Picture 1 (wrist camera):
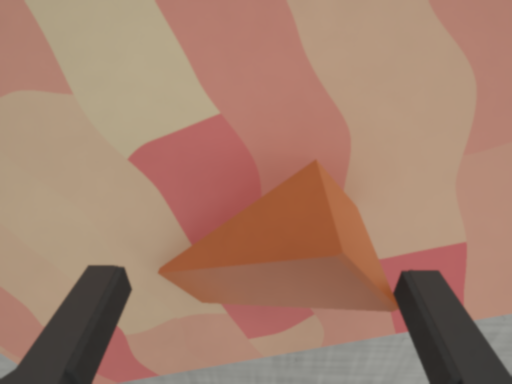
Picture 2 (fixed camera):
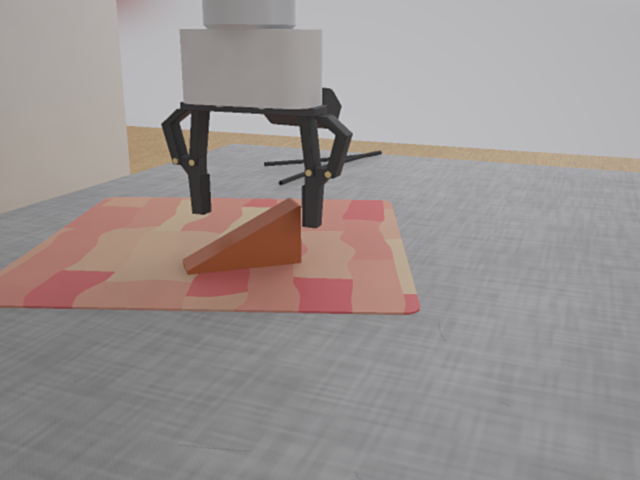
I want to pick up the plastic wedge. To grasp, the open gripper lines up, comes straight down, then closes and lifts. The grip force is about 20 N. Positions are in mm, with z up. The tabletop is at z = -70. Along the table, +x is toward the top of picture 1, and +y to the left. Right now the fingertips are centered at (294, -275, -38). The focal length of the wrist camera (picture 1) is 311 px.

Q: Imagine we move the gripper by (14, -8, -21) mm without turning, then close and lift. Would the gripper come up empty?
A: Yes
